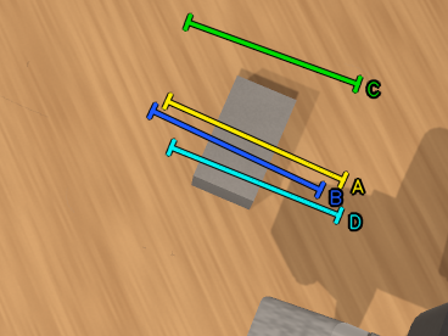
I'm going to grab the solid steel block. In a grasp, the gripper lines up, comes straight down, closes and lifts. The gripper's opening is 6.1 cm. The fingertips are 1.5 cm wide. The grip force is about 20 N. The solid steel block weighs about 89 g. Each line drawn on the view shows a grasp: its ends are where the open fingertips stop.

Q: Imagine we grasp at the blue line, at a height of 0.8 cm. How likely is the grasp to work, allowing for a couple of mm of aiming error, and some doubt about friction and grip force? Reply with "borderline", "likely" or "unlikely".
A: likely
